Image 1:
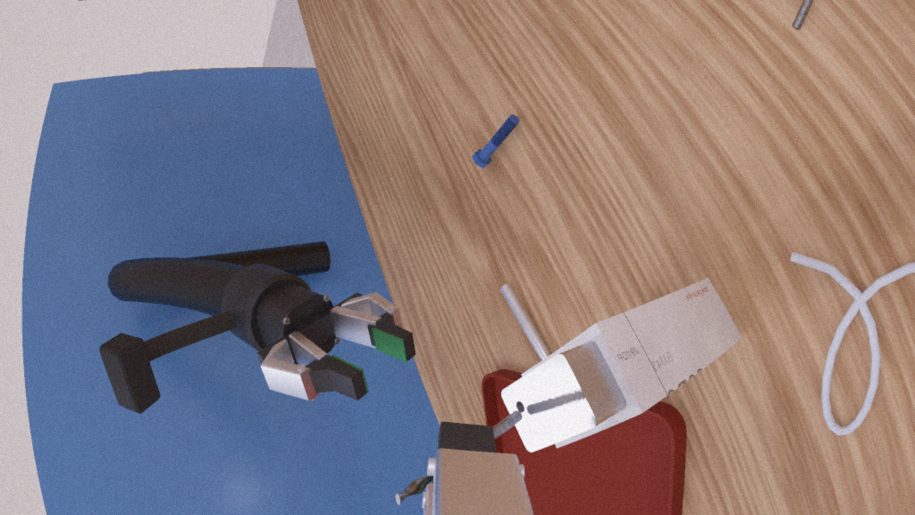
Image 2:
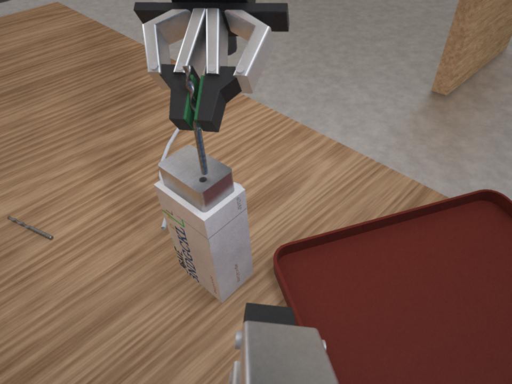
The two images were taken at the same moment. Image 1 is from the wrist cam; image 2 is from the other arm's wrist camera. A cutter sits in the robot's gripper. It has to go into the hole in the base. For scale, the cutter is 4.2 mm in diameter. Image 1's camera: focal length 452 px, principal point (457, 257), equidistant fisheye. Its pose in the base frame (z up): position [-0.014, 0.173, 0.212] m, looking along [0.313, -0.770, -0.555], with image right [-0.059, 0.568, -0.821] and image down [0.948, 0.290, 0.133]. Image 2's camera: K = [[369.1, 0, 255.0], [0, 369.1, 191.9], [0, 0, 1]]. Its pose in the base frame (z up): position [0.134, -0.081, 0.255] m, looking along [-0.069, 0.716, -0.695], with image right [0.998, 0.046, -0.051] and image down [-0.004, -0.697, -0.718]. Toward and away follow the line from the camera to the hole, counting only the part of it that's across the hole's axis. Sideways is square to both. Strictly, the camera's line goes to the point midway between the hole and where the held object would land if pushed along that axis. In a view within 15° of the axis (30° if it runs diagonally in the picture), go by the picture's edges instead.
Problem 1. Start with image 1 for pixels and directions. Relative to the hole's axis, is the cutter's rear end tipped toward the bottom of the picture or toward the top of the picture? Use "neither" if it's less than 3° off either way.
down
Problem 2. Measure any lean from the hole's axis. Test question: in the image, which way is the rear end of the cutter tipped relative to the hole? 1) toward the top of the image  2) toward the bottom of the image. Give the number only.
2
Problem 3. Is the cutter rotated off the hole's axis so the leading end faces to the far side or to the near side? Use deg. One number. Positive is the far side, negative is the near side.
+13
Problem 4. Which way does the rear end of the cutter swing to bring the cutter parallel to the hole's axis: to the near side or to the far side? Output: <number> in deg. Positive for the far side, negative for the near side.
+13
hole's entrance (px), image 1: (520, 406)
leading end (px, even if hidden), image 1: (518, 415)
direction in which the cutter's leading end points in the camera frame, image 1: [0.64, -0.15, 0.75]
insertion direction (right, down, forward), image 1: [0.82, -0.13, 0.56]
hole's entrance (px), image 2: (202, 179)
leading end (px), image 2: (205, 173)
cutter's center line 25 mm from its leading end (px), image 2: (198, 133)
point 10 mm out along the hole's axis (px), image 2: (200, 166)
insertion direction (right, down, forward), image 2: [0.05, 0.72, 0.69]
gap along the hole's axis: 3 mm
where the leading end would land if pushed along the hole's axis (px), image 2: (205, 177)
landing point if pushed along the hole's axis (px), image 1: (523, 412)
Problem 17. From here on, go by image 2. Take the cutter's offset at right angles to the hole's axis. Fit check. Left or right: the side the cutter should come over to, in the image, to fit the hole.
Left
